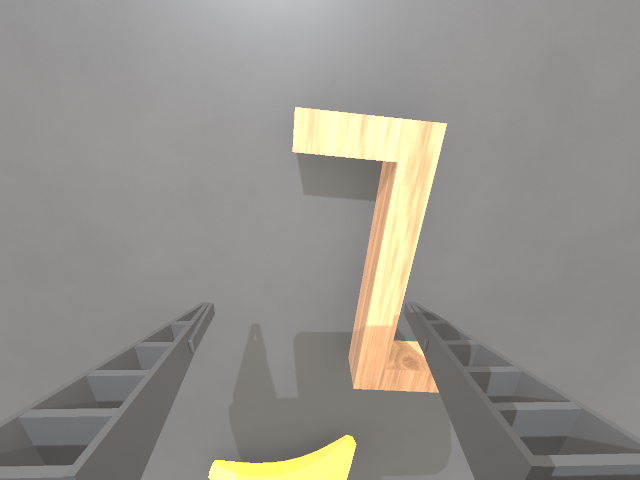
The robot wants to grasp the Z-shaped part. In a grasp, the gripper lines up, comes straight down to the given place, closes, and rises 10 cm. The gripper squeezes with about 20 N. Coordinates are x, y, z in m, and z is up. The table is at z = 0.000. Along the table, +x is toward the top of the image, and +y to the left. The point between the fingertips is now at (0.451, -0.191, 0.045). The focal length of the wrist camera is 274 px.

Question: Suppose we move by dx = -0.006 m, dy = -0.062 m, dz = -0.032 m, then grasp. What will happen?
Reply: It's held firmly, and lifts cleanly.

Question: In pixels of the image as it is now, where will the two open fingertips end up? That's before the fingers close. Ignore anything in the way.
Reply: (363, 277) and (505, 277)

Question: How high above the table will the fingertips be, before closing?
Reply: 0.013 m

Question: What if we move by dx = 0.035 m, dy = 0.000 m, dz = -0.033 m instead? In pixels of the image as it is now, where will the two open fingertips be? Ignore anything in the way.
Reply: (227, 195) and (389, 197)
